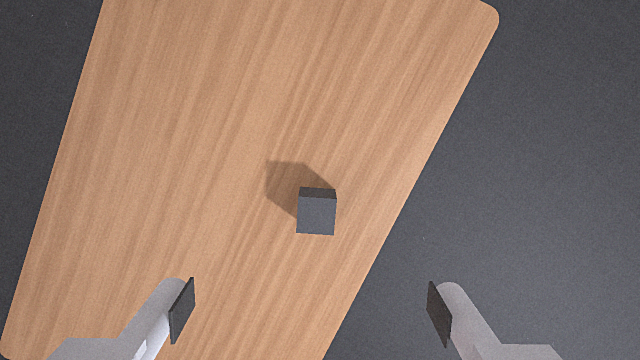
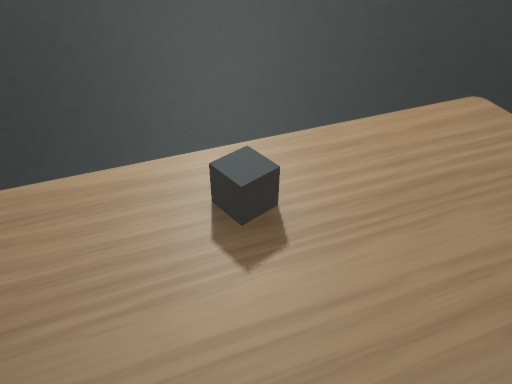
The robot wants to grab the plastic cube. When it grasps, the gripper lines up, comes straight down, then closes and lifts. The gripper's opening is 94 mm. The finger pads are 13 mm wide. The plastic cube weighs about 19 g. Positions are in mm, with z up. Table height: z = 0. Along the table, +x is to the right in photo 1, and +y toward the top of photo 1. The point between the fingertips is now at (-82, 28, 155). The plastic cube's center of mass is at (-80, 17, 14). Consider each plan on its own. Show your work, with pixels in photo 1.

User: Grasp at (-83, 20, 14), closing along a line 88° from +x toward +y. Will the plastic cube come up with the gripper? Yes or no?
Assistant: Open fingertips: (311, 263) and (314, 143)
Their height above the table: 14 mm
Way in: clear.
The fingers overlap it by 14 mm from their tips.
Width at the pads: 27 mm
Once gripped, the pads press on it head-on.
Weight: about 19 g
Center of mass: (316, 210), 3 mm horizontally from the middle of where it's gripped
The pads can hold that.
Answer: Yes

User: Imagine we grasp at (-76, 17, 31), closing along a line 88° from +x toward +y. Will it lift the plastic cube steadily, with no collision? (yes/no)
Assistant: Open fingertips: (320, 276) and (323, 151)
Their height above the table: 31 mm
Way in: clear.
Between the pads: nothing. They close 3 mm short of it.
Answer: no

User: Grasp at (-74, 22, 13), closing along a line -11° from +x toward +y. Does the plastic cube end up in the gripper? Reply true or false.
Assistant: Open fingertips: (262, 191) and (384, 213)
Their height above the table: 13 mm
Way in: clear.
The fingers overlap it by 14 mm from their tips.
Width at the pads: 27 mm
Once gripped, the pads press on it head-on.
Weight: about 19 g
Center of mass: (316, 210), 8 mm horizontally from the middle of where it's gripped
The pads can hold that.
Answer: true

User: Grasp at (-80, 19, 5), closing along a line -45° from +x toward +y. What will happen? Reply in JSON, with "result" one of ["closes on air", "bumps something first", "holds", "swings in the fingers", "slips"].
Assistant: Open fingertips: (271, 162) and (357, 244)
Their height above the table: 5 mm
Way in: clear.
The fingers overlap it by 22 mm from their tips.
Width at the pads: 38 mm
Once gripped, the pads press on it head-on.
Weight: about 19 g
Center of mass: (316, 210), 1 mm horizontally from the middle of where it's gripped
The pads can hold that.
Answer: {"result": "holds"}

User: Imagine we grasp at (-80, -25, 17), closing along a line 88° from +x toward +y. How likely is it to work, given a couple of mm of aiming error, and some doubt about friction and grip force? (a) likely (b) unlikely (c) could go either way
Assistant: Open fingertips: (315, 317) and (318, 204)
Their height above the table: 17 mm
Way in: a finger hits the plastic cube at (322, 198).
Answer: b

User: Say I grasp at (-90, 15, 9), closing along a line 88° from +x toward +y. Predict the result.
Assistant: Open fingertips: (301, 266) and (303, 149)
Their height above the table: 9 mm
Way in: clear.
The fingers overlap it by 19 mm from their tips.
Width at the pads: 27 mm
Once gripped, the pads press on it head-on.
Weight: about 19 g
Center of mass: (316, 210), 11 mm horizontally from the middle of where it's gripped
The pads can hold that.
Answer: It's held firmly, and lifts cleanly.

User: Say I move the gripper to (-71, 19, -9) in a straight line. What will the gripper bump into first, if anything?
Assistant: Path of the gripper's tip: (311, 293) to (327, 198)
Height above the table: 155 mm to -9 mm
After 156 mm, a finger hits the table at (388, 194).
Answer: The table

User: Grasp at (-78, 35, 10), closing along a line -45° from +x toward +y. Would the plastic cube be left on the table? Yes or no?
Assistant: Open fingertips: (273, 141) and (360, 226)
Their height above the table: 10 mm
Way in: clear.
The fingers overlap it by 17 mm from their tips.
They meet a corner or a slope.
That's too steep for friction to hold.
Answer: Yes
